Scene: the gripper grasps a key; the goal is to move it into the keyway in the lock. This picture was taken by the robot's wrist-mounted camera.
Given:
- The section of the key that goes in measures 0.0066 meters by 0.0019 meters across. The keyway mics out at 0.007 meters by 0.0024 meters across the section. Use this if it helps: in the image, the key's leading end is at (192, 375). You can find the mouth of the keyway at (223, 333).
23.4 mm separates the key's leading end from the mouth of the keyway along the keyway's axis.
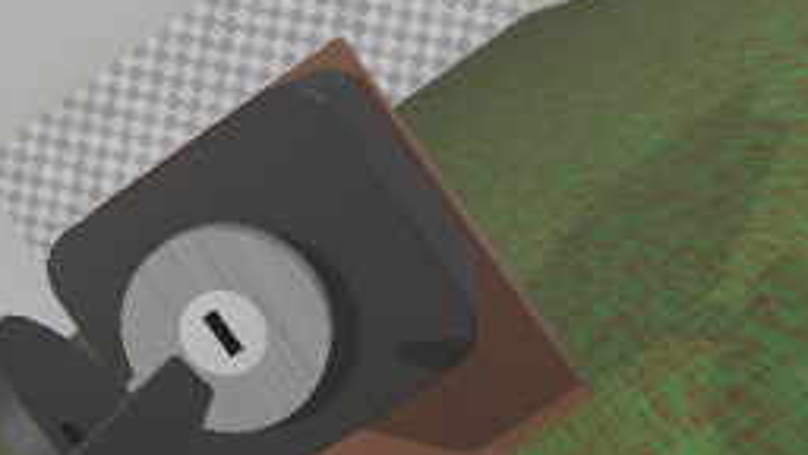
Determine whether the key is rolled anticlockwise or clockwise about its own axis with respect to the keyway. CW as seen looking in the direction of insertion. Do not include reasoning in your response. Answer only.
anticlockwise
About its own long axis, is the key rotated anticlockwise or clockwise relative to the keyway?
anticlockwise
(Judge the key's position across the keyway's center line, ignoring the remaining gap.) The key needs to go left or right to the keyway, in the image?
Left
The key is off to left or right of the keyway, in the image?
Right
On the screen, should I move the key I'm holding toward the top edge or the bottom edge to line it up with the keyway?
bottom
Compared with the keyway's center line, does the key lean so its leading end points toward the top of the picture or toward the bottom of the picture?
down
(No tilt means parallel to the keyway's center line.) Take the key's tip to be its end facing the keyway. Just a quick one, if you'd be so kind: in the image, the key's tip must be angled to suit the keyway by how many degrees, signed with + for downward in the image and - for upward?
-11.0°
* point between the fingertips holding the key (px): (131, 432)
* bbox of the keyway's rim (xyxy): [201, 308, 244, 357]
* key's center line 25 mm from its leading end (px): (143, 406)
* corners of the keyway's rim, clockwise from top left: (201, 317), (215, 308), (244, 349), (231, 357)
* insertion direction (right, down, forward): [0.00, 0.00, 1.00]
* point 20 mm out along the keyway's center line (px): (192, 377)
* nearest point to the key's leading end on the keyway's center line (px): (185, 386)
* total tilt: 11.1°
